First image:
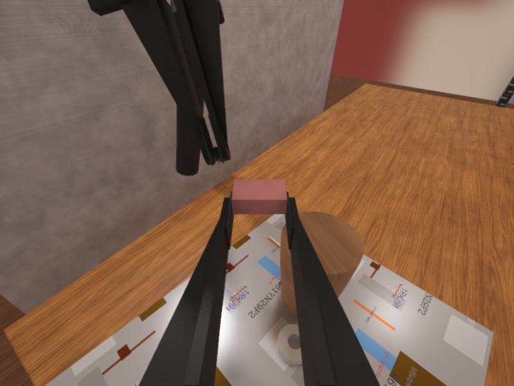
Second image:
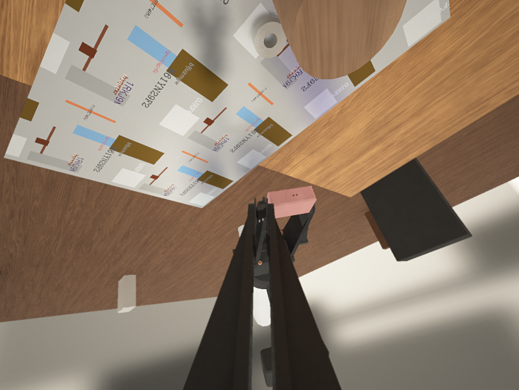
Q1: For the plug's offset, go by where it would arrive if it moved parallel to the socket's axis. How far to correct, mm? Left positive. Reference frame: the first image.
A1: -32 mm
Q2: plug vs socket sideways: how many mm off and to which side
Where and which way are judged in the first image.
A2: 32 mm, left
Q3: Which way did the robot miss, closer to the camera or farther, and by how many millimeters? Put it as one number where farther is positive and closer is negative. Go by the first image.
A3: -13 mm
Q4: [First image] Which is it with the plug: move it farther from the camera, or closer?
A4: Move it farther from the camera, 13 mm.
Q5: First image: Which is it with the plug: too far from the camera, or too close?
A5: Too close to the camera, 13 mm.
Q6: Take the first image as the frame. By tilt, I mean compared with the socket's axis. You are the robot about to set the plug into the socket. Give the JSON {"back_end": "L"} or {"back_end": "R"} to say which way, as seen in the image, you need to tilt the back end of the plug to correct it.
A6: {"back_end": "R"}
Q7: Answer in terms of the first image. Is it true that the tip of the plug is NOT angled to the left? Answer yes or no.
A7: yes
